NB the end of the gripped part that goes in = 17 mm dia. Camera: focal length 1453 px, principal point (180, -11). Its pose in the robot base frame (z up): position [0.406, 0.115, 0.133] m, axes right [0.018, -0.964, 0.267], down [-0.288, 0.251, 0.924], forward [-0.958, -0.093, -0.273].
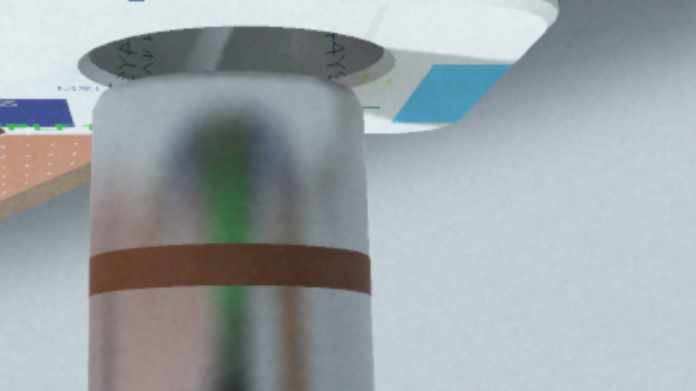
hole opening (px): (235, 67)
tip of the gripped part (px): (227, 100)
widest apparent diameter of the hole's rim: 295 px
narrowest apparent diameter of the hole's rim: 70 px
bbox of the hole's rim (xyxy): [89, 29, 384, 98]
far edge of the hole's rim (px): (235, 99)
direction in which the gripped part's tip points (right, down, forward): [0.00, -0.96, 0.29]
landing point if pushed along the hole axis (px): (226, 68)
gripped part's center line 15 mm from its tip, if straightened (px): (230, 346)
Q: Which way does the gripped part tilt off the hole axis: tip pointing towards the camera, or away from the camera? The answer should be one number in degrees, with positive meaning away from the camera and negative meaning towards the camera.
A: 0
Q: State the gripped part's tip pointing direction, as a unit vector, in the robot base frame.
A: [0.00, -0.26, -0.96]
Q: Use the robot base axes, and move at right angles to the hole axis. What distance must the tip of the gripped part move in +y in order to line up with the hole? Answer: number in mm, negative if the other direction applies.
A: -1
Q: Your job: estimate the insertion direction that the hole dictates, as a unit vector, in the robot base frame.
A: [0.00, -0.26, -0.96]
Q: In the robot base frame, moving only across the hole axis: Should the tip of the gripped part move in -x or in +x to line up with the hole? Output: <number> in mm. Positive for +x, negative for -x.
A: 0
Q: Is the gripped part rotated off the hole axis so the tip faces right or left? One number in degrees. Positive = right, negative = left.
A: 0
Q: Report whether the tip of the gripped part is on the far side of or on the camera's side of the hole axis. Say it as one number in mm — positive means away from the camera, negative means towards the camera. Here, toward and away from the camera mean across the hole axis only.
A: 0
